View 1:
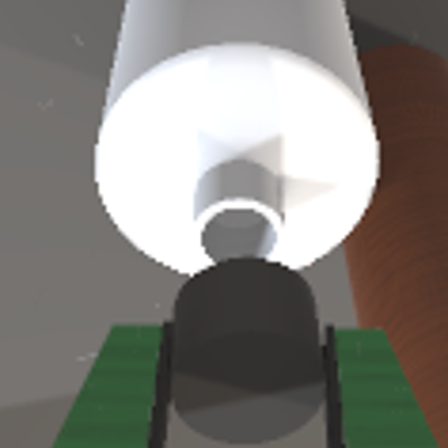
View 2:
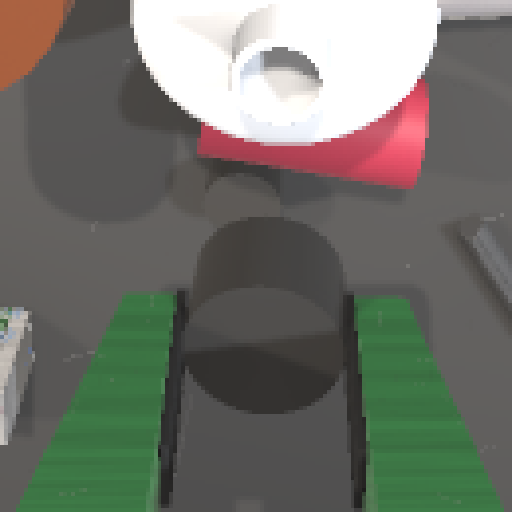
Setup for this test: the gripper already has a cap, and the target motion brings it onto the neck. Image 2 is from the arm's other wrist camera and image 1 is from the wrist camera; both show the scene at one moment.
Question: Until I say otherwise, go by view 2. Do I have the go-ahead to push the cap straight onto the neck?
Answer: No. Swing the cap's back end 2° away from the camera, pivoting on its leading end. Move the cap 10.8 mm toward the camera. Then push it straight on.
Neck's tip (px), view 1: (238, 237)
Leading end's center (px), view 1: (244, 310)
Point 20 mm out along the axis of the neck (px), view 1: (240, 332)
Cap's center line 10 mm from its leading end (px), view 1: (248, 373)
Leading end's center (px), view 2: (269, 275)
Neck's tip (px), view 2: (280, 83)
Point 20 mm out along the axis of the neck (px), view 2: (275, 172)
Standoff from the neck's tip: 27.0 mm
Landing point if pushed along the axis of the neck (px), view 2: (277, 142)
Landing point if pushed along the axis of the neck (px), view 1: (241, 183)
